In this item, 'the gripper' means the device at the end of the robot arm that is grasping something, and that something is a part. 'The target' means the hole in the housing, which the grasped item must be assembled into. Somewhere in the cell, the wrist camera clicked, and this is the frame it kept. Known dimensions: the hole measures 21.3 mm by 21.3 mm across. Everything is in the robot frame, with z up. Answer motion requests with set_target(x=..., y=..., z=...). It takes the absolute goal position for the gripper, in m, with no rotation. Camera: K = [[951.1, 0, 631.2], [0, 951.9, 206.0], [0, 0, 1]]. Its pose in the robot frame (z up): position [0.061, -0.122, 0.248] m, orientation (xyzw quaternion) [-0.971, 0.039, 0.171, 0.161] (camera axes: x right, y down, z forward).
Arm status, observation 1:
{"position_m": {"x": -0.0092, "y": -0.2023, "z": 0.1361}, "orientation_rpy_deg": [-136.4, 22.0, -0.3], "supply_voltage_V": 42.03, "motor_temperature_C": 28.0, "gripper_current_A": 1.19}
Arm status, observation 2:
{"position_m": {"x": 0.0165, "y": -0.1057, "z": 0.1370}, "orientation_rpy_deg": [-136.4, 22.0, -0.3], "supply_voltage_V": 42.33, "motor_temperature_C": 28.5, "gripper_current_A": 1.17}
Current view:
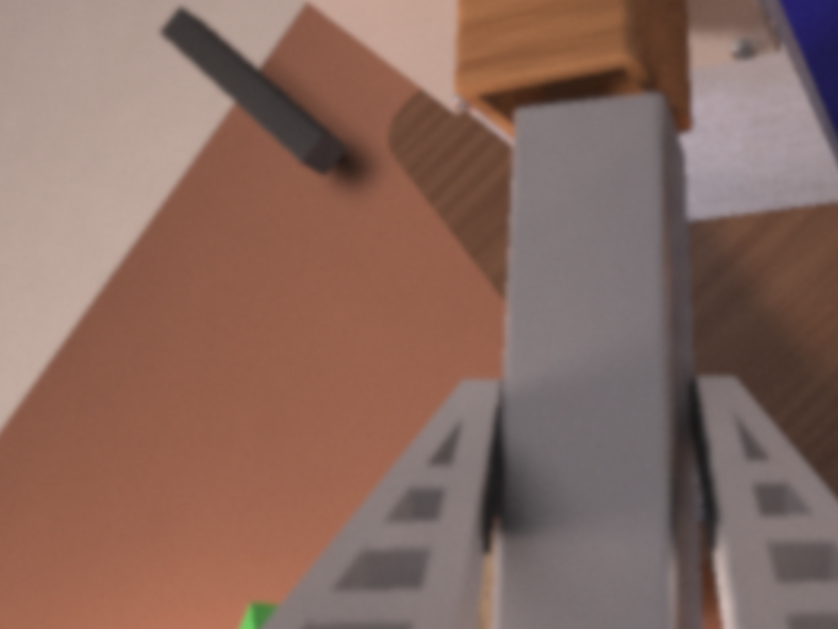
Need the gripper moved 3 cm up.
set_target(x=0.0165, y=-0.1057, z=0.1670)

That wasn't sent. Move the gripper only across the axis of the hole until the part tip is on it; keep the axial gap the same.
set_target(x=0.0124, y=-0.1057, z=0.1361)
